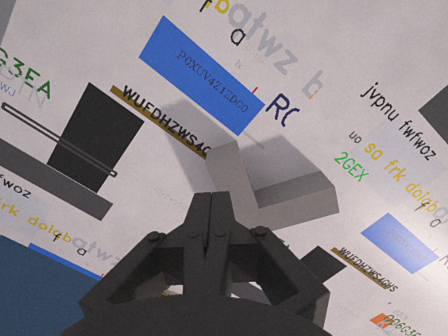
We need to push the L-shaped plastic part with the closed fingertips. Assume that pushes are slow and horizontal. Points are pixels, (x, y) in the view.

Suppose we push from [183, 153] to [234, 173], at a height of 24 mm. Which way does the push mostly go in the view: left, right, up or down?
right

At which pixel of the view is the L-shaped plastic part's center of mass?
[262, 195]

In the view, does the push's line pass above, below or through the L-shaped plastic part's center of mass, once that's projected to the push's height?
Above it

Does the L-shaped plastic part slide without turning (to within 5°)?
No.
